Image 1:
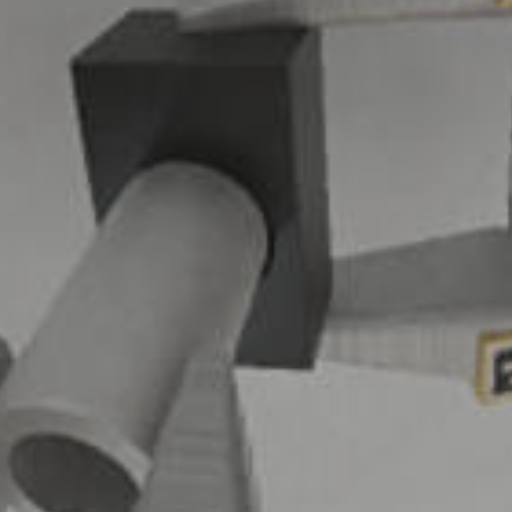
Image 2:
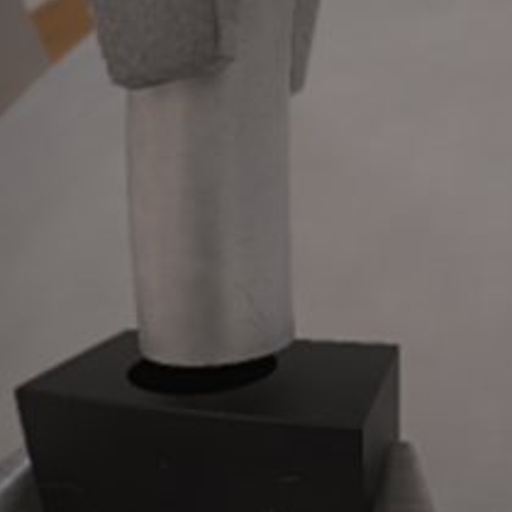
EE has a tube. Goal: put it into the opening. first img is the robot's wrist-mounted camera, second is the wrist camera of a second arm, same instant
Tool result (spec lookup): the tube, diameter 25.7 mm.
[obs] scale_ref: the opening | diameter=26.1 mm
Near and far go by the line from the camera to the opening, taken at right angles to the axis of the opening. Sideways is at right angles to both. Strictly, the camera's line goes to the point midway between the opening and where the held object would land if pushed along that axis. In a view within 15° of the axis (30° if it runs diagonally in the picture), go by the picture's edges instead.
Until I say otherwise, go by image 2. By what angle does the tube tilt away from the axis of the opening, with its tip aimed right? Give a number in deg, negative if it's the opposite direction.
1

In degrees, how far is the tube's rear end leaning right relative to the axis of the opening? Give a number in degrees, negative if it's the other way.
-1

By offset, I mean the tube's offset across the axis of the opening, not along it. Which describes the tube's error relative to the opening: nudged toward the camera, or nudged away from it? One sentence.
It's nudged toward the camera.

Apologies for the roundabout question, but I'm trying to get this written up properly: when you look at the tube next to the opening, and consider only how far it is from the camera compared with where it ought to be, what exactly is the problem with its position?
It's too close to the camera
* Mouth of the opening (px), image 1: (199, 237)
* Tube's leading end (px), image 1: (190, 234)
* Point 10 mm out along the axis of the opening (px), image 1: (183, 269)
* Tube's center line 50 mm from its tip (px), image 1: (85, 460)
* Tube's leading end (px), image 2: (217, 339)
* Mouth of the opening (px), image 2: (201, 366)
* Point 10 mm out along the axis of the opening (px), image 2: (196, 307)
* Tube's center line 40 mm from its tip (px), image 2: (208, 85)
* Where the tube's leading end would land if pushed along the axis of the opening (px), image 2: (220, 368)
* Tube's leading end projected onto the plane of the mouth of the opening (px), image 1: (198, 218)

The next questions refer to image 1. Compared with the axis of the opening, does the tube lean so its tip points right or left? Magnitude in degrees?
Left, 1°

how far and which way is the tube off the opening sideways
1.6 mm left

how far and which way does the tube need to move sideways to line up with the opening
1.6 mm right
